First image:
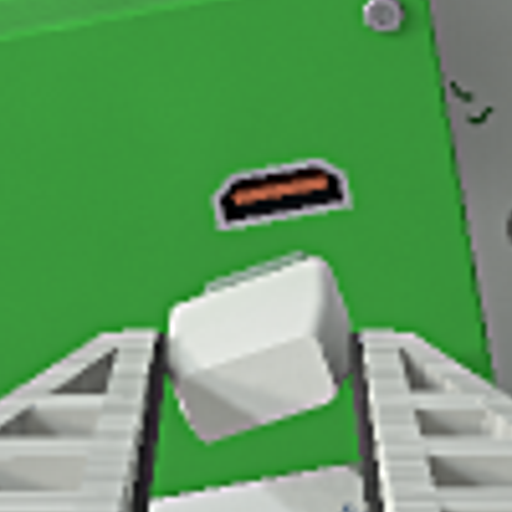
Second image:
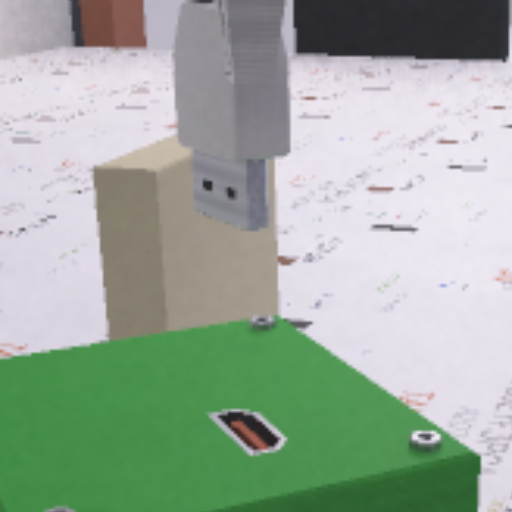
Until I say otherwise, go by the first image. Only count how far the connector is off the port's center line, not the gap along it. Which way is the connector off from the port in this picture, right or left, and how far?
Left, 2 mm
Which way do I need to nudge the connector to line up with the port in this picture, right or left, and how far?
Right, 2 mm
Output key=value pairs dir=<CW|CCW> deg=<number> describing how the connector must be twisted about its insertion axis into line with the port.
dir=CW deg=9
